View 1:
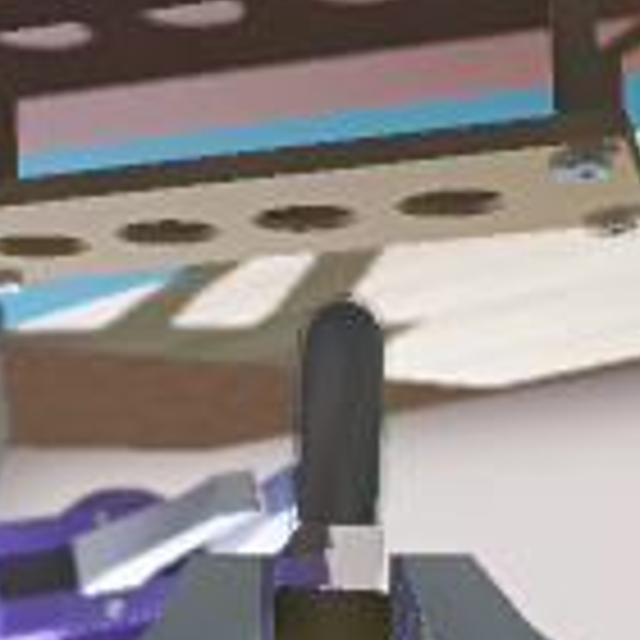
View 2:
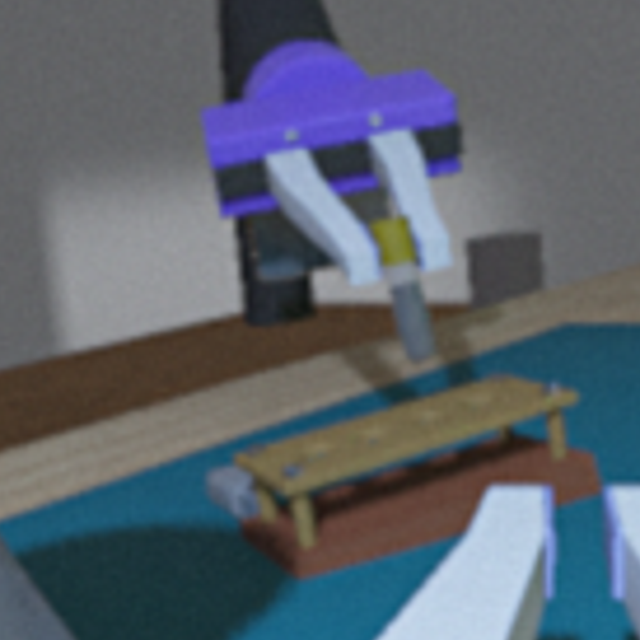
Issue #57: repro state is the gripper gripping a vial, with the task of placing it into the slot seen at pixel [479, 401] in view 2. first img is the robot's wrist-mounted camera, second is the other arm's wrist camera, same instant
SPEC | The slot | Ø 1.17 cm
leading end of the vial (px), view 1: [345, 294]
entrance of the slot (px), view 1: [453, 204]
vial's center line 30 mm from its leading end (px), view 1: [334, 562]
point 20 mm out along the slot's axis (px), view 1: [460, 368]
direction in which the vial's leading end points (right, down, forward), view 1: [0.05, -0.99, 0.16]
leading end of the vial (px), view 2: [423, 364]
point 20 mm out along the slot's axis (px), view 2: [469, 338]
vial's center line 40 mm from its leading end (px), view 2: [393, 239]
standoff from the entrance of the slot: 12.6 mm
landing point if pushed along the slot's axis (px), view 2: [429, 403]
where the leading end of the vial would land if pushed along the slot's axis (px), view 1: [342, 185]
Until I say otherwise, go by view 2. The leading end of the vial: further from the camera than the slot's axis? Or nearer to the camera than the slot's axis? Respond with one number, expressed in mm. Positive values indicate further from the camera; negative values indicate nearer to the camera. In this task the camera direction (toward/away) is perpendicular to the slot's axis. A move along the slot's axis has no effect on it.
7.3
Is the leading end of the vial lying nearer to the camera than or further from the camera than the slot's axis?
further
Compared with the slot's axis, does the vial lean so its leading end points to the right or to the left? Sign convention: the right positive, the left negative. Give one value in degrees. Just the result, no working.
4
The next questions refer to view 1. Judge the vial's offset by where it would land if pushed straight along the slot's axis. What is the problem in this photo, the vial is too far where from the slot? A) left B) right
A
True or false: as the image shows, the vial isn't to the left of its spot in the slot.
False
